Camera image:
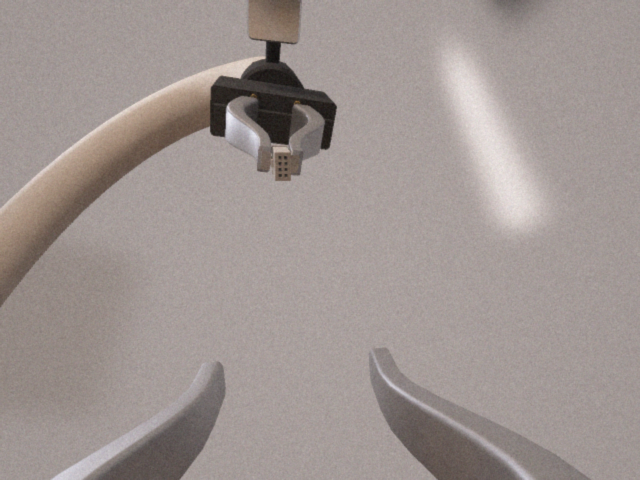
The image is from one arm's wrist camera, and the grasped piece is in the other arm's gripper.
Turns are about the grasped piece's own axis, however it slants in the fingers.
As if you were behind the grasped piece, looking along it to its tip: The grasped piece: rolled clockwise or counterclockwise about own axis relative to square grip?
Clockwise
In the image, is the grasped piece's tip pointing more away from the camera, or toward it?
Toward
